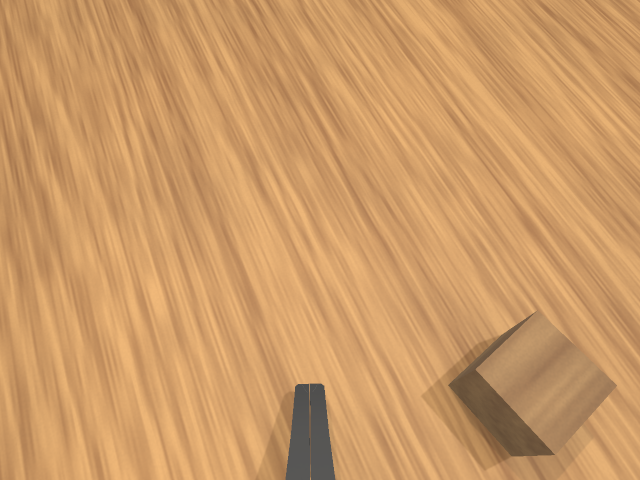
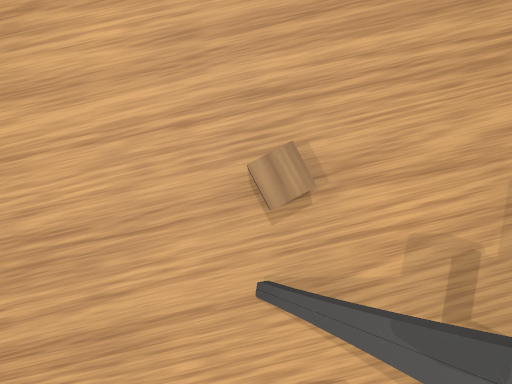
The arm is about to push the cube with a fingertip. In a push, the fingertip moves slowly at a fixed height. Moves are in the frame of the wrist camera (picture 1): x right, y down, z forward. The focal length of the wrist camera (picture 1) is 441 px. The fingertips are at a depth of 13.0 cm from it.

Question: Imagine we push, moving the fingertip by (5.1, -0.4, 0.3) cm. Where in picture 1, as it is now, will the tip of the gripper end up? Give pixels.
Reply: (477, 376)

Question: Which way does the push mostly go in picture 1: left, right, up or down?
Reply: right

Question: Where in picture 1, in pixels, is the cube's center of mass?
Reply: (524, 385)

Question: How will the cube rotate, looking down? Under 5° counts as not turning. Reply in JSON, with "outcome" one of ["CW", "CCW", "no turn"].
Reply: {"outcome": "CW"}

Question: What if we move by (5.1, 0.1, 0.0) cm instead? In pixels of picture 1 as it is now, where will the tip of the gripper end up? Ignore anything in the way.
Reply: (481, 394)
